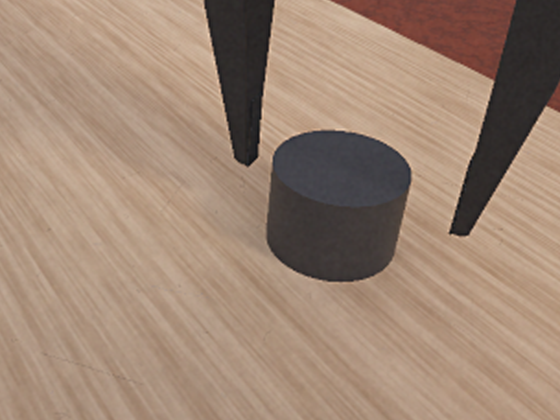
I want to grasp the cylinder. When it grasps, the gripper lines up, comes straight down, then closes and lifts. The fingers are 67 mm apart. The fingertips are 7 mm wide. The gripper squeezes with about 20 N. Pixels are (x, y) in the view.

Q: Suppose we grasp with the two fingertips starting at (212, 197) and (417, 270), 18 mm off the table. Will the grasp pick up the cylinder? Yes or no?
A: No
